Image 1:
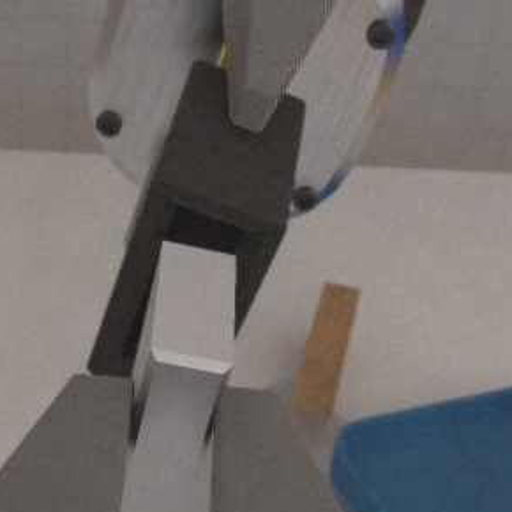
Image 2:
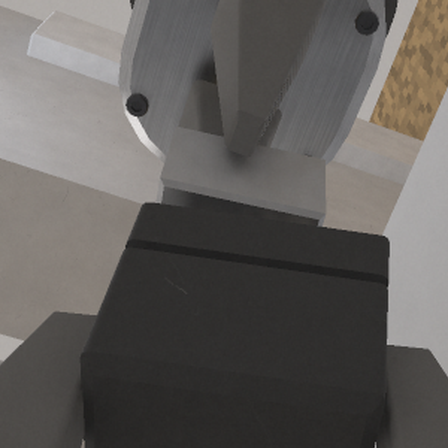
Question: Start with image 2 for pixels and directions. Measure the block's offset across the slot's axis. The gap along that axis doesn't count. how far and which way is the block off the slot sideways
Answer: 4.7 mm left

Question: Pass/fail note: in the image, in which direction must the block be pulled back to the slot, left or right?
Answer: Right

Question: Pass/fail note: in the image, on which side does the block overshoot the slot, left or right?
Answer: Left

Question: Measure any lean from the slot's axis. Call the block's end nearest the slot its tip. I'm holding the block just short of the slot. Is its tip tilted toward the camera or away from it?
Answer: Toward the camera.

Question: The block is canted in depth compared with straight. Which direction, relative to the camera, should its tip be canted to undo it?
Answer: Away from the camera

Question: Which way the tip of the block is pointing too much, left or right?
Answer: It points too much to the right.
